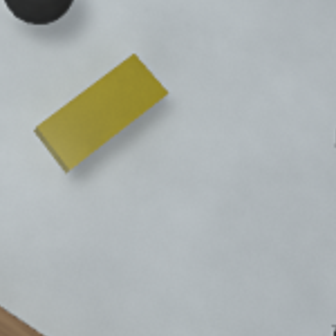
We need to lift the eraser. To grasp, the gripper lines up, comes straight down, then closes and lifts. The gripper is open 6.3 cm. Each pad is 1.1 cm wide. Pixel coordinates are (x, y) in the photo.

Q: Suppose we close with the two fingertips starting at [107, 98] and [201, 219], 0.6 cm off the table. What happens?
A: A finger hits the eraser on the way in.
